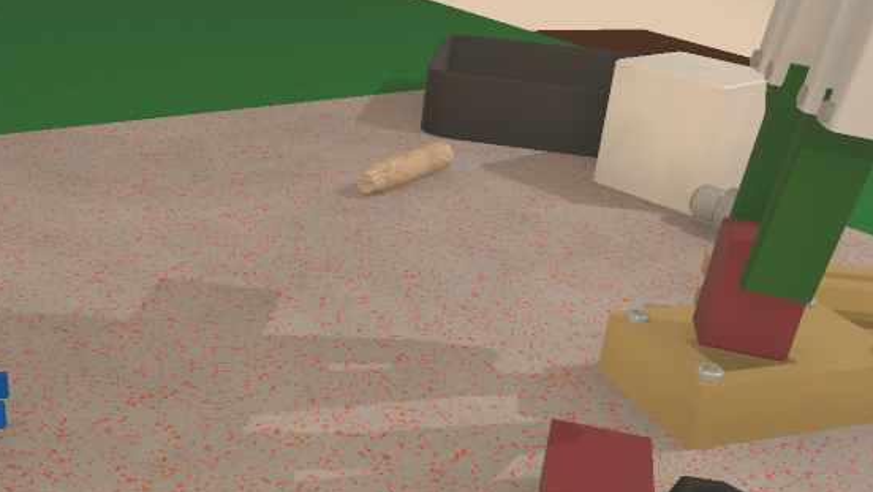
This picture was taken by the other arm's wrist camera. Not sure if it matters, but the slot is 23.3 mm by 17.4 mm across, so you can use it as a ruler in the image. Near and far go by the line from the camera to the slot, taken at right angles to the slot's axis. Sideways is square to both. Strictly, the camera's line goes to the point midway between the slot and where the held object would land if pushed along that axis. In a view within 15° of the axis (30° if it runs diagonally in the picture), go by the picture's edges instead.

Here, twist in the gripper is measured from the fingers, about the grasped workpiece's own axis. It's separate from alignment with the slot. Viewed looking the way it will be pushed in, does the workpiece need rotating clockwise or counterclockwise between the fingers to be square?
counterclockwise

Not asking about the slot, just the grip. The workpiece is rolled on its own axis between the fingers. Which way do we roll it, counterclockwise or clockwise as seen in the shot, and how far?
Counterclockwise, 6°

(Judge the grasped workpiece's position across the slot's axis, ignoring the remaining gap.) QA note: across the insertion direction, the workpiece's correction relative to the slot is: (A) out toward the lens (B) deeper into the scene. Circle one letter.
A

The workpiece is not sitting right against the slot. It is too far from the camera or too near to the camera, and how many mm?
Too far from the camera, by 4 mm.

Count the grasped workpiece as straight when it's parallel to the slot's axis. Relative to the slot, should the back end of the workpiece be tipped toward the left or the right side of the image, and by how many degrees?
Toward the left side, 2 degrees

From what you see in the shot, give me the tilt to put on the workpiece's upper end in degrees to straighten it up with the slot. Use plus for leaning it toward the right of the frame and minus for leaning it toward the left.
-2°

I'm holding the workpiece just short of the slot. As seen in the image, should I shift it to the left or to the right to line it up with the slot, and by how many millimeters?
To the right, 1 mm

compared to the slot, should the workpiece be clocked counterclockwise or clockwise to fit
counterclockwise

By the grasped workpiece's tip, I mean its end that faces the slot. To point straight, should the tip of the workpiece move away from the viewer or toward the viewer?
away
